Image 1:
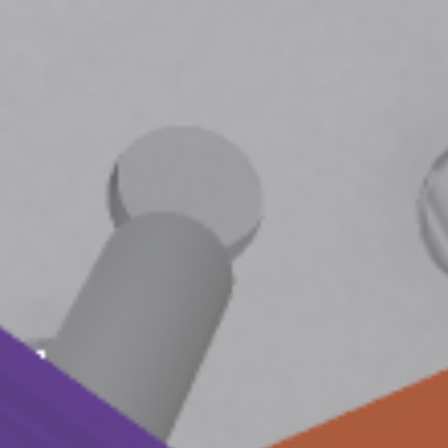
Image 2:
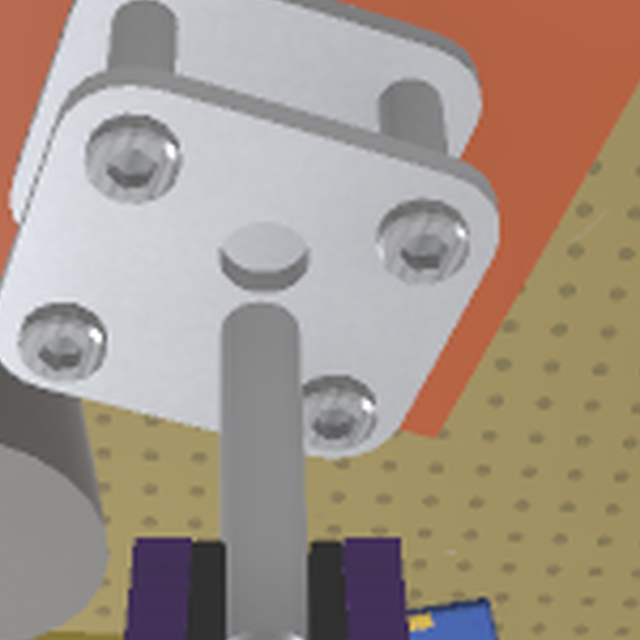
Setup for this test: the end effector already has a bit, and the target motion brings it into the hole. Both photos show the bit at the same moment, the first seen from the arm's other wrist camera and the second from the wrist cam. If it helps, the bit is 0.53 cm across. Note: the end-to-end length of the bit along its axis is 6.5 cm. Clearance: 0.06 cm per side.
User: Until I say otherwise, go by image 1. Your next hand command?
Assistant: It's lined up and straight, so slide it straight in.
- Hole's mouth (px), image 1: [185, 200]
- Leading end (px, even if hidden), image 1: [168, 271]
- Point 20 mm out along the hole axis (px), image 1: [105, 390]
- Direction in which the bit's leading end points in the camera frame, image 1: [0.21, -0.41, 0.89]
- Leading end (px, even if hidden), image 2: [260, 326]
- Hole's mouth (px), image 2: [264, 258]
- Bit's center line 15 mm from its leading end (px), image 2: [262, 486]
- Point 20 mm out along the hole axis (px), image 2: [264, 454]
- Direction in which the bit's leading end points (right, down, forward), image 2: [-0.01, -0.76, 0.65]
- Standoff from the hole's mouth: 7.9 mm
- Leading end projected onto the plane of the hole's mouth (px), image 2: [260, 254]
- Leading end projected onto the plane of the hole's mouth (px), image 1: [196, 201]
